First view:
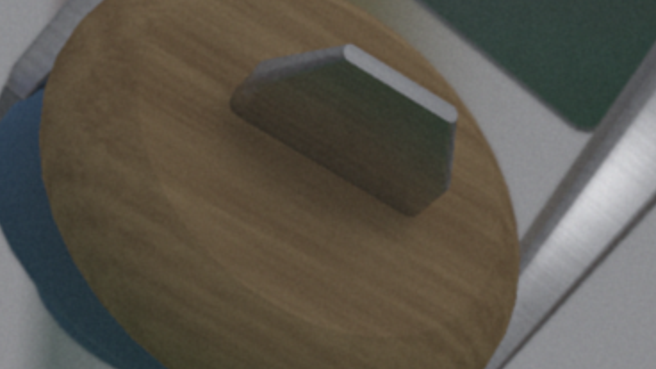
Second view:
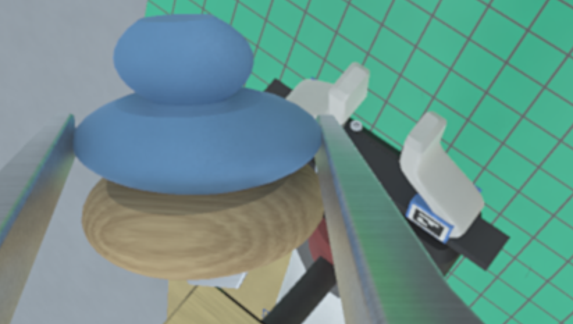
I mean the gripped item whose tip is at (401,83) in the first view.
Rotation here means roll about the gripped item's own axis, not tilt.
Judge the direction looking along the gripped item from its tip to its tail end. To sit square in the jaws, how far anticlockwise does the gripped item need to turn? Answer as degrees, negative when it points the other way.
-18
